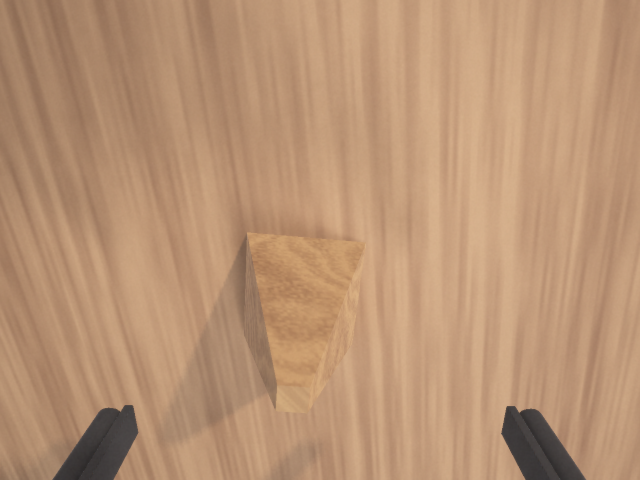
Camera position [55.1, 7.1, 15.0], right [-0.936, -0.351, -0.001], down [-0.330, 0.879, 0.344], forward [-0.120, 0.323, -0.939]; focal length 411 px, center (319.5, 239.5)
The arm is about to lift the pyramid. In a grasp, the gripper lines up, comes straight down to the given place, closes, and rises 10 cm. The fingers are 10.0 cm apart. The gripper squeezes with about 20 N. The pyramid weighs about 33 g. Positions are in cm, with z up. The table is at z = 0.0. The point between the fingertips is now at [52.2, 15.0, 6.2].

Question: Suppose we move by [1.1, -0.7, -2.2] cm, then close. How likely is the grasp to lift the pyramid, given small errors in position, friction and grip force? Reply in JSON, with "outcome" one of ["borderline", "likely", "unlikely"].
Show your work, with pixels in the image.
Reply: Open fingertips: [135, 338] and [453, 338]
Their height above the table: 4.0 cm
Way in: clear.
The fingers overlap it by 2.3 cm from their tips.
Width at the pads: 2.2 cm
Once gripped, the pads press on it about 15° from head-on.
Weight: about 33 g
Center of mass: [300, 314], 0.4 cm horizontally from the middle of where it's gripped
The pads can hold that.
Answer: {"outcome": "likely"}

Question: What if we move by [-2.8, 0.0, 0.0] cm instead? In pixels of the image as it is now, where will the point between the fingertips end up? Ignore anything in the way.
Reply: [412, 446]

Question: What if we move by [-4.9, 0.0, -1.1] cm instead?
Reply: [466, 435]

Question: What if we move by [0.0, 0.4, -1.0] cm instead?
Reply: [314, 403]
